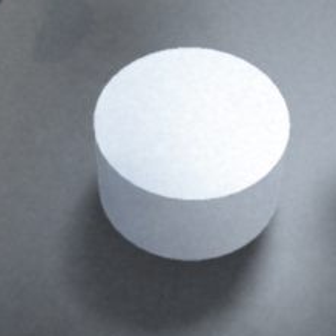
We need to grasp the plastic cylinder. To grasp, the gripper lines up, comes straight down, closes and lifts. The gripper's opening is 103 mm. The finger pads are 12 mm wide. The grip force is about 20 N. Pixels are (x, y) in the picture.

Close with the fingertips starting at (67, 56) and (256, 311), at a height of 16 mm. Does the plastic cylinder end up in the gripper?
Yes.
